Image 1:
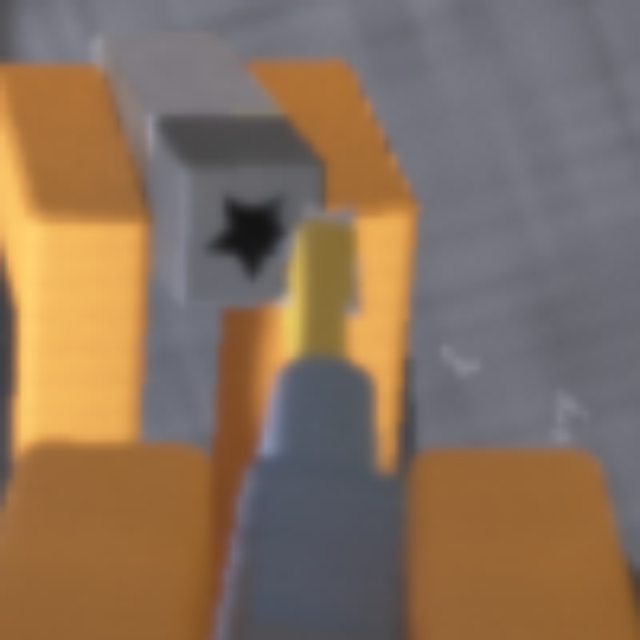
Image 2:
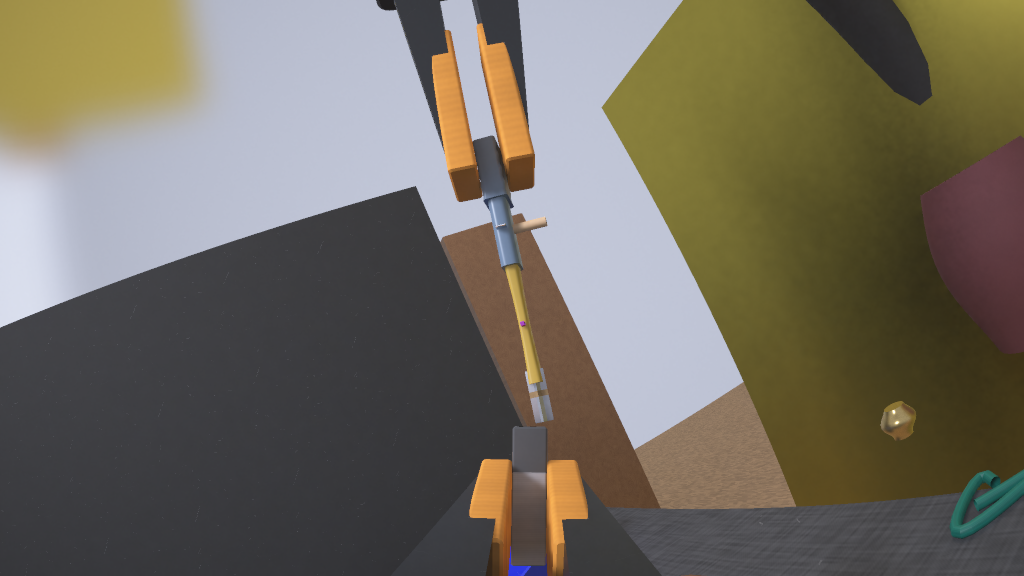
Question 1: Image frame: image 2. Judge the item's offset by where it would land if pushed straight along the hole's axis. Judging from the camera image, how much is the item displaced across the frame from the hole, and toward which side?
3.3 mm toward the right
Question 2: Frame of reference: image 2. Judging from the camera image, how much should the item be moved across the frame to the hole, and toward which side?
3.3 mm toward the left
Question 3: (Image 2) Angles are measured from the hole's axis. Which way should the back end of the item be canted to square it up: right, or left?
It should be canted right.
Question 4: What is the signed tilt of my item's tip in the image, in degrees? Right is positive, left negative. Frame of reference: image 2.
12°
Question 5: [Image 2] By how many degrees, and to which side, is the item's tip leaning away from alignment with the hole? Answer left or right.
12 degrees, right
